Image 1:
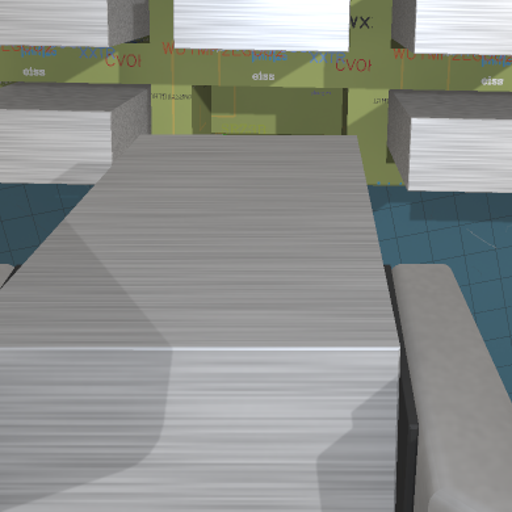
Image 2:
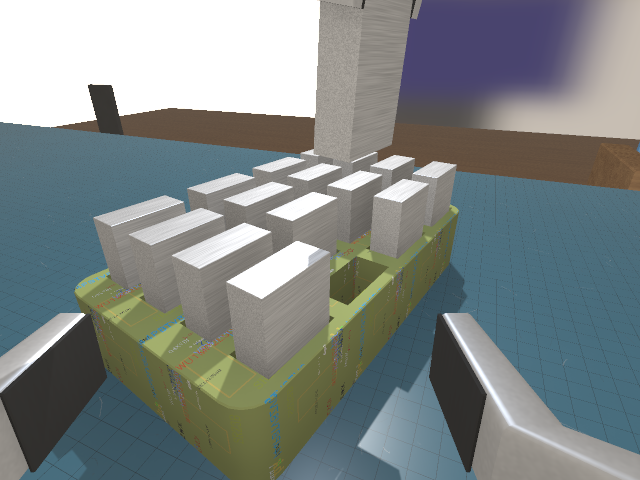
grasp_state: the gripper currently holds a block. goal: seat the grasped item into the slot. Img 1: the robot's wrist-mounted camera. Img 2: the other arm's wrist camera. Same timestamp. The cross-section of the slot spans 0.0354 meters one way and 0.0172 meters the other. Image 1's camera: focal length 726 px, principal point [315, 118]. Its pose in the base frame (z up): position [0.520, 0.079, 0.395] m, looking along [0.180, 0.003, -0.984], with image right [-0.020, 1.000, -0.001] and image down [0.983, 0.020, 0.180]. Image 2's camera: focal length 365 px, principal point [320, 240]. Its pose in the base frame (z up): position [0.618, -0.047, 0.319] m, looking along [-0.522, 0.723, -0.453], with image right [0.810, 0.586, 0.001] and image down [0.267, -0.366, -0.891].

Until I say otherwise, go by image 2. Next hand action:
Swing the block's back end 3 degrees to the left, pivoting on its tip. Move the block 1.5 mm to the right and 1.2 mm toward the viewer. Then push it straight in.
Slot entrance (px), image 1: [269, 124]
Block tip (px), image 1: [249, 180]
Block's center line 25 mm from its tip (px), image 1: [230, 247]
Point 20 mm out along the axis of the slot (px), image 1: [263, 142]
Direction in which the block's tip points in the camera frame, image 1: [0.00, -0.24, 0.97]
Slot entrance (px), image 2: [352, 278]
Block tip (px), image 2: [355, 149]
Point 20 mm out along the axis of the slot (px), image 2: [354, 236]
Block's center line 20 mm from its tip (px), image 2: [360, 91]
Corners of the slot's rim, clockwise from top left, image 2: [312, 290], [356, 256], [389, 266], [347, 305]
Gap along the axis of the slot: 55.2 mm
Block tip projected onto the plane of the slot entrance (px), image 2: [349, 276]
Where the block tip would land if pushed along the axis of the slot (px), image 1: [271, 115]
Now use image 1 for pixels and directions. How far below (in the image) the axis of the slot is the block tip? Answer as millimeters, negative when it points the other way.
-1.9
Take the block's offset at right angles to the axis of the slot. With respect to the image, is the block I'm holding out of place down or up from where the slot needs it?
up
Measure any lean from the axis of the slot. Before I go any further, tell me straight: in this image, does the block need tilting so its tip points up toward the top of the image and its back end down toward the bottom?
No
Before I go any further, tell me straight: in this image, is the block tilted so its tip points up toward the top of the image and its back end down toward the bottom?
Yes
